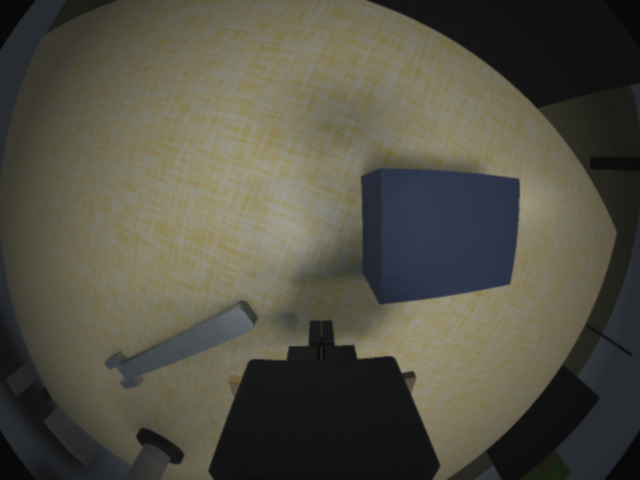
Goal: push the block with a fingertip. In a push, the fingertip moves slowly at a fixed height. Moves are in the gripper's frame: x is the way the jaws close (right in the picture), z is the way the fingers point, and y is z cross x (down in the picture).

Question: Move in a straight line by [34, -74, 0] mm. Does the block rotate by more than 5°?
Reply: Yes.

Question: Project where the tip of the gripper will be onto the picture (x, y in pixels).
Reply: [377, 225]

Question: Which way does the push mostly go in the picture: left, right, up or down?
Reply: up

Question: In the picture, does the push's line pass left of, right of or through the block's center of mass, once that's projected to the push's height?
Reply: Left of it
